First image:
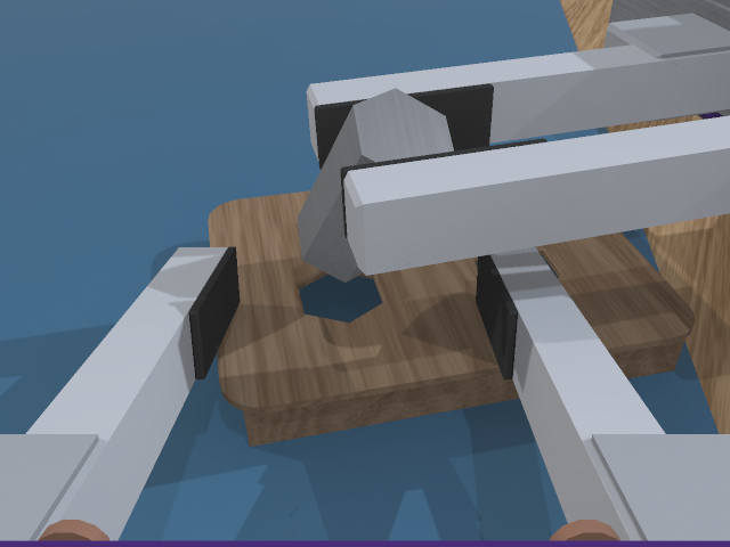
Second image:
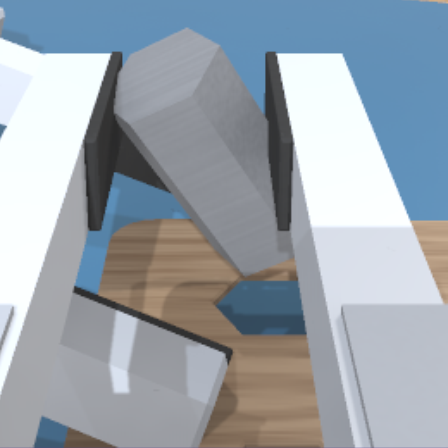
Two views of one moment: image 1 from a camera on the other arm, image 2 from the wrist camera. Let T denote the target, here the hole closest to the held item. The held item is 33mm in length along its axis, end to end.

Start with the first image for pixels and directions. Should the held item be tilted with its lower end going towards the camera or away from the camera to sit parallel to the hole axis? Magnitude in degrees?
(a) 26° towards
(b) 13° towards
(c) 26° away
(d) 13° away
a

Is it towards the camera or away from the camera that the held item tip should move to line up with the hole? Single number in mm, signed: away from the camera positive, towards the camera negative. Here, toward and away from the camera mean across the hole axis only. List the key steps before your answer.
The first image: lower end at [339, 240], hole at [340, 292]
The second image: lower end at [267, 227], hole at [271, 301]
Let g be the gap along the axis, d the offset away from the first image's camera, and s the offset to the right in the first image
s ≈ 0.2 mm
In the first image it looks 9.9 mm out along the axis: 0.78 g + 0.62 d = 9.9
In the second image it looks -1.0 mm across the axis (right is positive): 1.0 d - 0.1 s = -1.0
Solving: g = 13.5 mm, d = -1.0 mm
Answer: +1.0

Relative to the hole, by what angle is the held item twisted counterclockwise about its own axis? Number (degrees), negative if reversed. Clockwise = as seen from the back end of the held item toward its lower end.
+1

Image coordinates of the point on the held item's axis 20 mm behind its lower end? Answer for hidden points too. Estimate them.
[375, 182]

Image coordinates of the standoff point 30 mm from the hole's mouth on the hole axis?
[334, 159]

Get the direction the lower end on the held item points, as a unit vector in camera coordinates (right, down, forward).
[-0.34, 0.45, 0.83]

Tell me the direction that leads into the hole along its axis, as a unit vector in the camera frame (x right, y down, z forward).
[0.01, 0.80, 0.60]

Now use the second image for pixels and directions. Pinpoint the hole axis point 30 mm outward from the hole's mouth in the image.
[276, 127]

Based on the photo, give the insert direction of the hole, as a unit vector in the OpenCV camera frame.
[0.00, 0.93, 0.38]

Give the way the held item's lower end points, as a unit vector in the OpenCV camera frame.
[0.46, 0.70, 0.55]

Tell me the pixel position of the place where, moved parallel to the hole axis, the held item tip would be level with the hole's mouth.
[265, 301]

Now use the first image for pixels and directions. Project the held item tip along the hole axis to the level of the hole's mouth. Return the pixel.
[341, 295]
